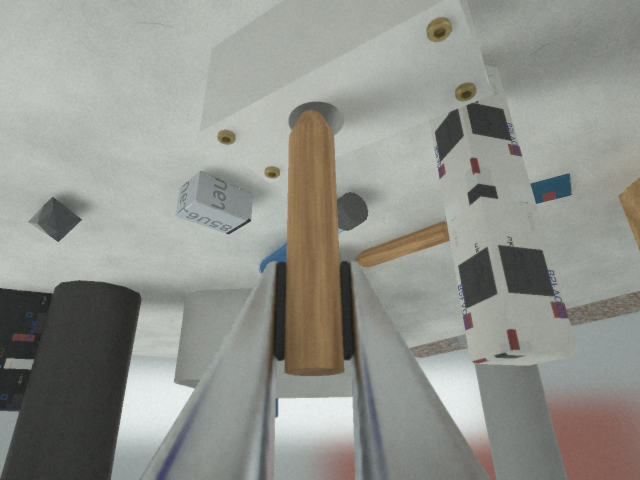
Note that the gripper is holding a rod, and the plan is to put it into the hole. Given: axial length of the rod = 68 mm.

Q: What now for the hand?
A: Move the rod 1.4 mm to the right and 1.8 mm further from the camera. Then guide it straight in.
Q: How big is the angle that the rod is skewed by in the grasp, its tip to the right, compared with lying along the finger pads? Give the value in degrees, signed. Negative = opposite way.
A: 0
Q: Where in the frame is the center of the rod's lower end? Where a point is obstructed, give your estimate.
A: (311, 118)
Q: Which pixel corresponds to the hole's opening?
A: (316, 121)
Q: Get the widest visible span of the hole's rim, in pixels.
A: 56 px
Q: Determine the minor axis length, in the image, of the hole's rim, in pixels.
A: 38 px
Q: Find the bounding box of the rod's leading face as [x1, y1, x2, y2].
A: [300, 110, 322, 125]
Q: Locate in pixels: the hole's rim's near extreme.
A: (316, 101)
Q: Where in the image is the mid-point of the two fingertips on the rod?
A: (313, 264)
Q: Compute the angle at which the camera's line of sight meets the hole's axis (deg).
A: 48°
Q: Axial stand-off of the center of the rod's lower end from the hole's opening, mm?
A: 0.2 mm
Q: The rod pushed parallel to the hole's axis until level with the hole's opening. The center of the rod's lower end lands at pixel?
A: (311, 117)
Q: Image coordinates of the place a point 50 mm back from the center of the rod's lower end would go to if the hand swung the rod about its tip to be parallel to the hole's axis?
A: (311, 290)
